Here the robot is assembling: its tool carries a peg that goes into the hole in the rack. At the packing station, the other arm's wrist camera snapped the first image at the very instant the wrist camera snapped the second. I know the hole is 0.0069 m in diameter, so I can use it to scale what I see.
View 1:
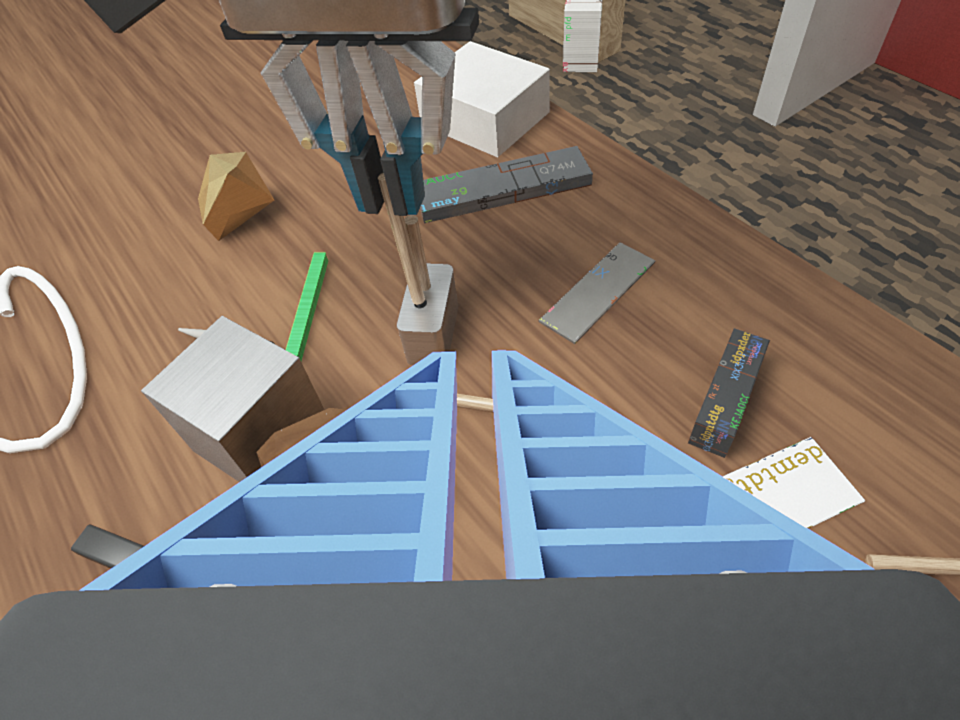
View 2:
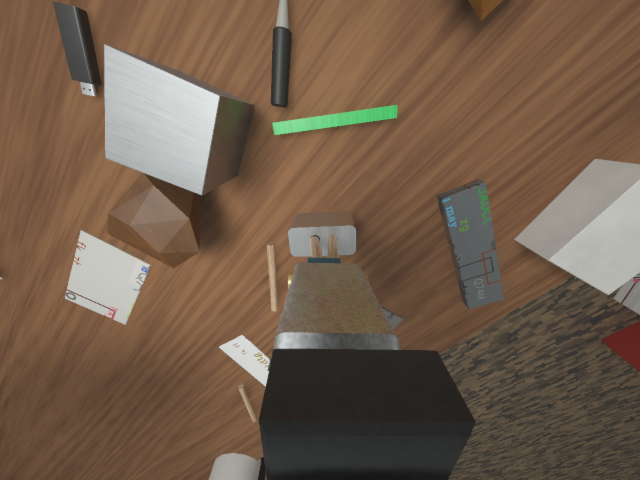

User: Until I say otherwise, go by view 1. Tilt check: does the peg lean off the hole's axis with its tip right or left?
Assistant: Right
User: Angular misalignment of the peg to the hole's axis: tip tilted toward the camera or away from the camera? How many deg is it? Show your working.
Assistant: If it were straight, the peg would be seen about 43° from end-on
It's seen about 51° from end-on
Its rear end leans 51 - 43 = 8° away from the camera, so its tip points toward the camera
Answer: Toward, 8°
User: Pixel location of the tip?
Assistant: (418, 300)
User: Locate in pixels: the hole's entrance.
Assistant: (420, 303)
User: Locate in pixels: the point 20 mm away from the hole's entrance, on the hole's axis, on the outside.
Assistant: (414, 276)
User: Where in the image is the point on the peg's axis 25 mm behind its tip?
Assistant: (408, 260)
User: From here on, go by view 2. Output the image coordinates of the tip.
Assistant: (314, 240)
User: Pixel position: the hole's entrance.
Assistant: (315, 239)
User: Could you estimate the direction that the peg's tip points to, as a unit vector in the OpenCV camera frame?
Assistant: [-0.09, -0.36, 0.93]
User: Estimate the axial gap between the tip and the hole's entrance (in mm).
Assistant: 3.0 mm
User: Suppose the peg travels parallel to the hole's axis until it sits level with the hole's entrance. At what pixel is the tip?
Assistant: (314, 238)
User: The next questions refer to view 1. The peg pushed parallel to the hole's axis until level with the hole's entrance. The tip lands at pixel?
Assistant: (419, 303)
